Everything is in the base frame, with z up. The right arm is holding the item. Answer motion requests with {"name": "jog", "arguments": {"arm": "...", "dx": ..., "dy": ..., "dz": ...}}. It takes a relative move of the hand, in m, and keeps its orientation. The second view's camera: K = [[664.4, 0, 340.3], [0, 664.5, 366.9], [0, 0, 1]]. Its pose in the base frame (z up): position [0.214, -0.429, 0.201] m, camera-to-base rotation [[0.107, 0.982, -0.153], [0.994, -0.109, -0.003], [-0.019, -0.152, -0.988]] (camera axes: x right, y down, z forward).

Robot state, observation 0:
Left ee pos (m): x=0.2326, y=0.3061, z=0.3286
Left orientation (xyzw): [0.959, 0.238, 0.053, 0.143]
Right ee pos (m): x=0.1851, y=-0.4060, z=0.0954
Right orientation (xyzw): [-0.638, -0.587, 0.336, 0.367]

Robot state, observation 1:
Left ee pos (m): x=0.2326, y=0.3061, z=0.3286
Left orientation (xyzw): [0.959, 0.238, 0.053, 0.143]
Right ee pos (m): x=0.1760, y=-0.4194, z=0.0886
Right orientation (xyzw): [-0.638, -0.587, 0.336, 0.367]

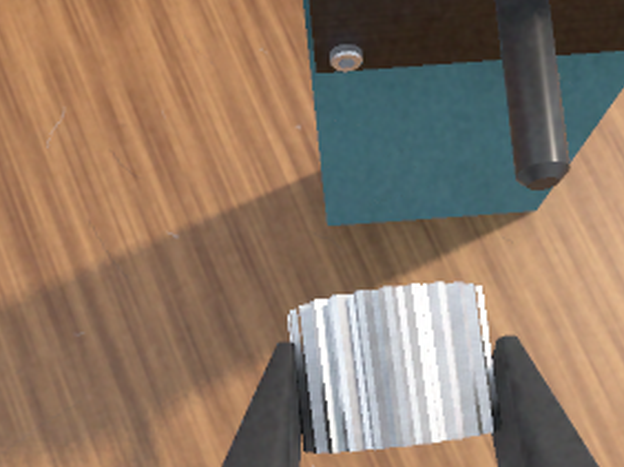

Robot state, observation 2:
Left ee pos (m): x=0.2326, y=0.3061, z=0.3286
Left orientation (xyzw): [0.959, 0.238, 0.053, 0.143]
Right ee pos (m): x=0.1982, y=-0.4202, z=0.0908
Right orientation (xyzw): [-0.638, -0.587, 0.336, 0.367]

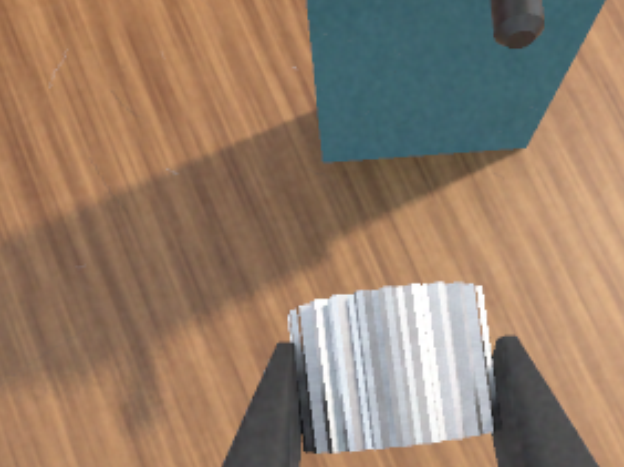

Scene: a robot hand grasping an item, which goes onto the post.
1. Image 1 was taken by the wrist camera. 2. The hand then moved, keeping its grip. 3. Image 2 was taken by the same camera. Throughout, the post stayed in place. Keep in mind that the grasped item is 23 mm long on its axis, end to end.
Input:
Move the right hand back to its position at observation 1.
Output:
{"name": "jog", "arguments": {"arm": "right", "dx": -0.0222, "dy": 0.0008, "dz": -0.0022}}
